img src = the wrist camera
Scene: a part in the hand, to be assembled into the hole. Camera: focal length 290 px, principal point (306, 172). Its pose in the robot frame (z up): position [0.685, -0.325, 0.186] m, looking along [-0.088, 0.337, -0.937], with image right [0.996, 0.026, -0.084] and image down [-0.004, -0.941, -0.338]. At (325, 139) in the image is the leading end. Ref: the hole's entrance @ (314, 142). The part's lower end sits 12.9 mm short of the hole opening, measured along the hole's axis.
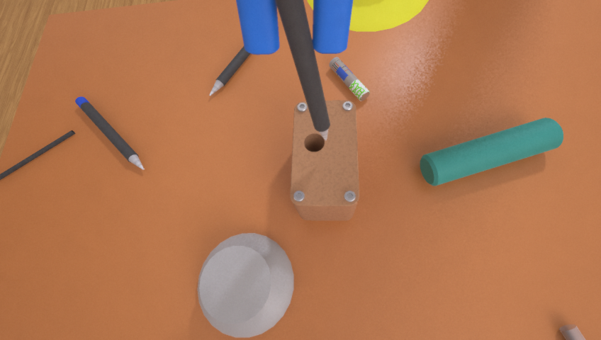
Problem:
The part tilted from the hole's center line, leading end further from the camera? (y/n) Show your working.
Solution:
If it were straight, the part would be seen about 26° from end-on
It's seen about 33° from end-on
Its tail end leans 33 - 26 = 7° further from the camera, so its leading end points nearer to the camera
Final answer: no
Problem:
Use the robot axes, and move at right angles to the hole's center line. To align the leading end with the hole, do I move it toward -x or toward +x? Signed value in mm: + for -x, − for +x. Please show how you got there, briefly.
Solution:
Move to the right ≈ -7.1 mm, along [1.00, 0.10, 0.00]
Move further from the camera ≈ 5.2 mm, along [-0.10, 1.00, 0.00]
x: -7.1 × 1.0 + 5.2 × -0.1 = -7.6 mm
Final answer: 7.6
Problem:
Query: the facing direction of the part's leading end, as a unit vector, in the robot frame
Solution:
[0.12, -0.10, -0.99]
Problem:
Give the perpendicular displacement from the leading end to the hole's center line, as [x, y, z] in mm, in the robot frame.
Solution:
[-7.5, 4.5, 0.0]
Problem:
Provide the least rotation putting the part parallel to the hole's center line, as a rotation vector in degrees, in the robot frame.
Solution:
[6, 7, 0]
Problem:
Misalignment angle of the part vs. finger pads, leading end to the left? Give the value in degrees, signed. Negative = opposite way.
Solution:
-12
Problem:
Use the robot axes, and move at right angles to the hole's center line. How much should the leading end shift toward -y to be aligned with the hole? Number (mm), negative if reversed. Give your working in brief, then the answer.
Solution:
Move to the right ≈ -7.1 mm, along [1.00, 0.10, 0.00]
Move further from the camera ≈ 5.2 mm, along [-0.10, 1.00, 0.00]
y: -7.1 × 0.1 + 5.2 × 1.0 = 4.5 mm
Final answer: -4.5
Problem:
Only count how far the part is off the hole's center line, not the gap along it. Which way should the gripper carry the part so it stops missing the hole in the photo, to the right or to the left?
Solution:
It should carry it to the left.
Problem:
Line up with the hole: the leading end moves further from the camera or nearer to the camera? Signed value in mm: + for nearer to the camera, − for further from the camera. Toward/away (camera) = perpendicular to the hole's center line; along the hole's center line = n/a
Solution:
-5.2
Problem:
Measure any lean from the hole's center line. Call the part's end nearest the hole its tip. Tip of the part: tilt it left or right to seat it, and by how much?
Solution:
Left by 6°
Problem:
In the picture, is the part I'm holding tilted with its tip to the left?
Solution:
No
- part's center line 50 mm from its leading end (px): (309, 77)
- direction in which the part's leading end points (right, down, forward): [0.20, 0.43, 0.88]
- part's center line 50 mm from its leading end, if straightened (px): (323, 86)
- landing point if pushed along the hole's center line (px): (326, 149)
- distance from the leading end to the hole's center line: 8.8 mm
